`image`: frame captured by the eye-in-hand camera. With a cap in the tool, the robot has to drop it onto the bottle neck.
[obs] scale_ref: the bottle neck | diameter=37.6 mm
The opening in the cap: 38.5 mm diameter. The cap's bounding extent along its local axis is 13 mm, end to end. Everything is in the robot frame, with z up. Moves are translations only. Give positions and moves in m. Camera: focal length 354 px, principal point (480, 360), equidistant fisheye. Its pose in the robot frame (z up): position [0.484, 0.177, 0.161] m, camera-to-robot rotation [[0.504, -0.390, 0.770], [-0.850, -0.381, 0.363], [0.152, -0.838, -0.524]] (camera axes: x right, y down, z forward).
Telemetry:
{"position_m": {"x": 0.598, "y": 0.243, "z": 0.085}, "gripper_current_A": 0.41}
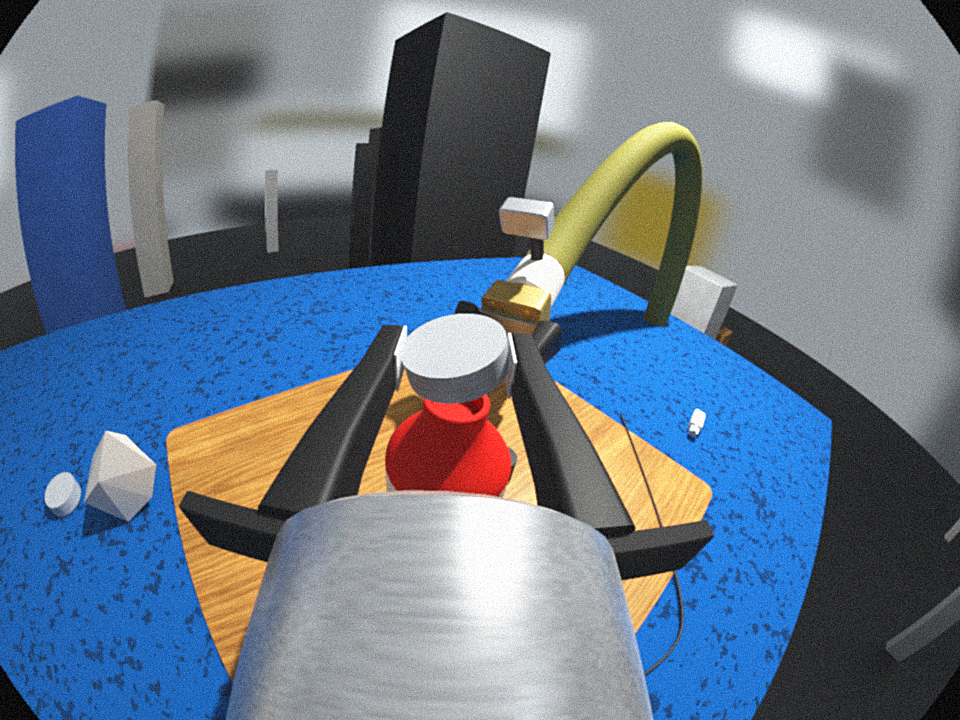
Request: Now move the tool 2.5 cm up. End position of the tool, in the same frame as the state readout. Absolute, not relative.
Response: {"x": 0.598, "y": 0.243, "z": 0.110}
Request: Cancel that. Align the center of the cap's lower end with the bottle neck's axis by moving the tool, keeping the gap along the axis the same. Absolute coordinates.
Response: {"x": 0.625, "y": 0.256, "z": 0.085}
